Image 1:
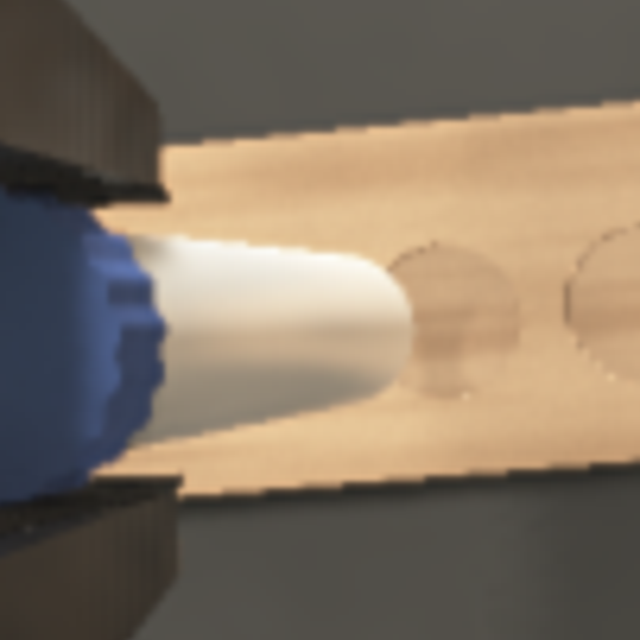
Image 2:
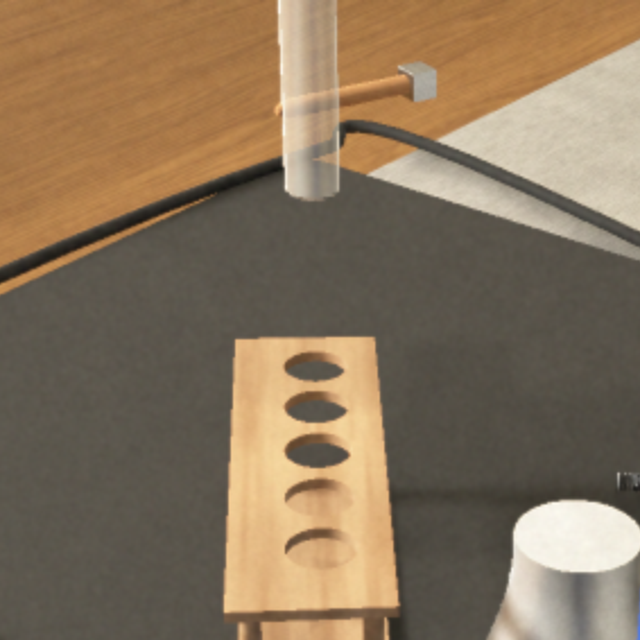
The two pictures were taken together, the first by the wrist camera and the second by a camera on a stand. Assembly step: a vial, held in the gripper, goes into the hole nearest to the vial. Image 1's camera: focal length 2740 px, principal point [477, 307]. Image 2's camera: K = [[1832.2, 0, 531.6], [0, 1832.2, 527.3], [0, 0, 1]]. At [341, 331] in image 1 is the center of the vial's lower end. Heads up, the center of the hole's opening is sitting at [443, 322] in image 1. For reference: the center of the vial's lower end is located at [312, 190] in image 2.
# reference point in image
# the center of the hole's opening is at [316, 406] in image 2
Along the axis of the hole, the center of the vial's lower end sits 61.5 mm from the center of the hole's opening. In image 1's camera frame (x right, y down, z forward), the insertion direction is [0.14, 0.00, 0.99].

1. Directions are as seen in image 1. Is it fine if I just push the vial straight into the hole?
Yes. It's lined up and straight, so push it straight in.
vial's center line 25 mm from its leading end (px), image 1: [283, 333]
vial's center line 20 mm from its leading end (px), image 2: [310, 113]
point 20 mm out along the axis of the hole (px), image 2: [314, 339]
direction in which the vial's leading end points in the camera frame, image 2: [-0.04, 0.83, 0.55]
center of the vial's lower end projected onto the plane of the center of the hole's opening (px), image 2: [318, 406]
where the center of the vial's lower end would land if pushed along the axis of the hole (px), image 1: [443, 326]
